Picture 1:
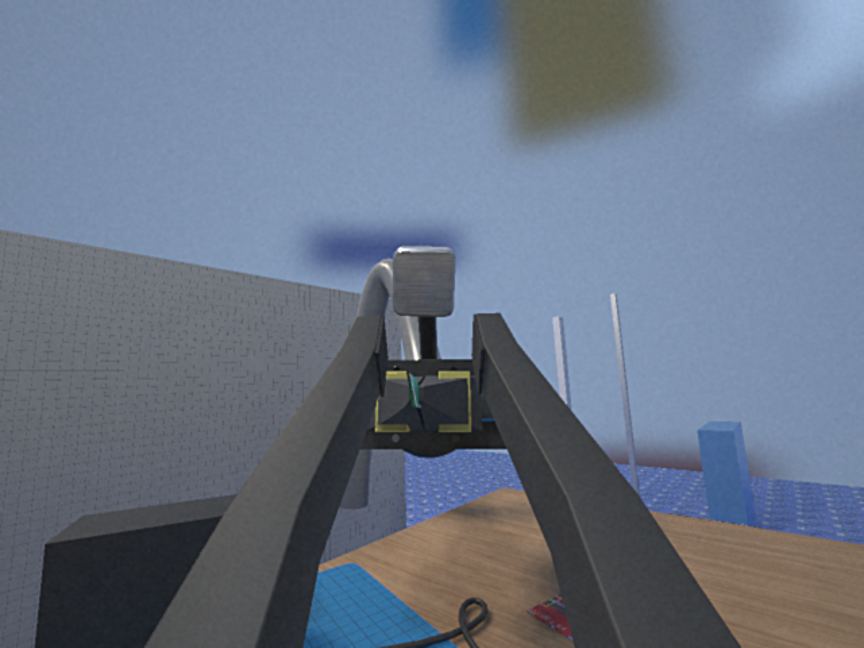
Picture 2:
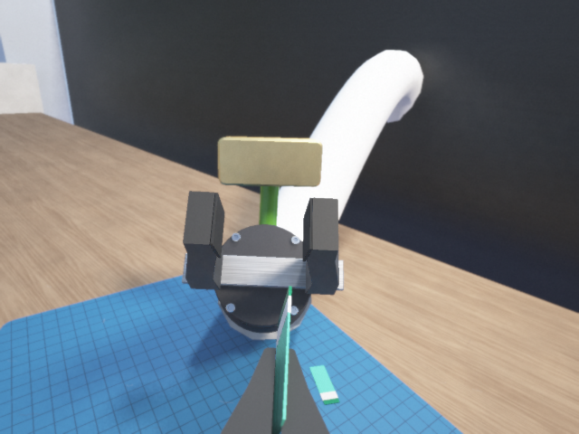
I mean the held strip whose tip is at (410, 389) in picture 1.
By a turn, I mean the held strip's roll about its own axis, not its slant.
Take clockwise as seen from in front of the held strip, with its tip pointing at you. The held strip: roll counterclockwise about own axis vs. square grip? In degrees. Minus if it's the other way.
11

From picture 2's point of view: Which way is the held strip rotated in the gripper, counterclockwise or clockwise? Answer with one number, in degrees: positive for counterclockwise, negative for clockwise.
-11

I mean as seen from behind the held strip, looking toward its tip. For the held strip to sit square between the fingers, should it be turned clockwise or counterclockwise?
Counterclockwise

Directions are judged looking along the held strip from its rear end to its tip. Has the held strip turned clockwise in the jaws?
Yes
